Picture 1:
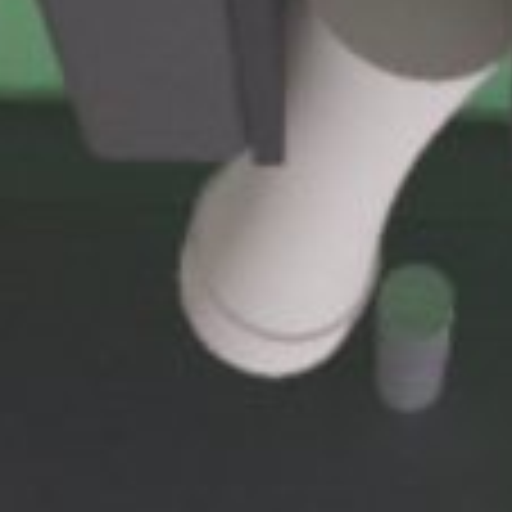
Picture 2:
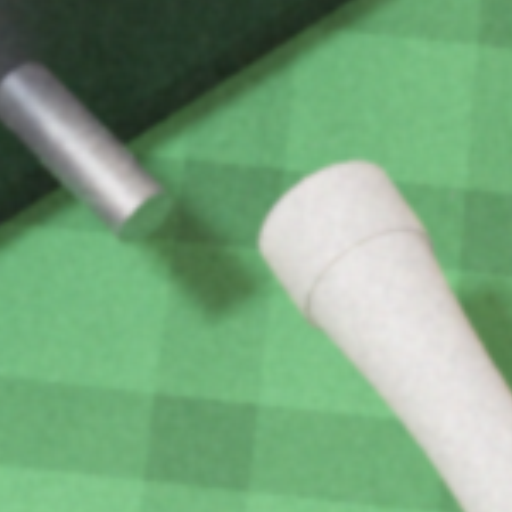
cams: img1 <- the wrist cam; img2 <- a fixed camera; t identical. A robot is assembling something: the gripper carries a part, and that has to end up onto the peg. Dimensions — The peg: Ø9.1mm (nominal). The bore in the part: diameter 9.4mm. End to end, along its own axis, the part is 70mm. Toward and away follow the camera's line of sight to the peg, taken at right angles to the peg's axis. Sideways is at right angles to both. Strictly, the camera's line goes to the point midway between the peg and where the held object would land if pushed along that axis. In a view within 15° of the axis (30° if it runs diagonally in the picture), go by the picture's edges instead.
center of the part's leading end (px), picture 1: [268, 284]
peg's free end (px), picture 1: [416, 302]
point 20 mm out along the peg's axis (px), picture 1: [423, 231]
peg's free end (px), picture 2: [145, 218]
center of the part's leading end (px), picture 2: [323, 213]
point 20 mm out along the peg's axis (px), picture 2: [242, 317]
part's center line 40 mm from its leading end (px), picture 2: [477, 436]
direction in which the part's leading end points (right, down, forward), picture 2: [-0.46, -0.66, 0.60]
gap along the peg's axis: 16.4 mm
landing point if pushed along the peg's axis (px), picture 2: [242, 134]
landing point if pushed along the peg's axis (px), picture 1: [275, 338]
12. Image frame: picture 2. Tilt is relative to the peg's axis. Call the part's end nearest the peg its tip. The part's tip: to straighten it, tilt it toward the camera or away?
Toward, by 8°.
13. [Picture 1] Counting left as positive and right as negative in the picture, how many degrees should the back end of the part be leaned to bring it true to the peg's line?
11°
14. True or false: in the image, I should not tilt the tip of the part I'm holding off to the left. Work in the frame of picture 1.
True
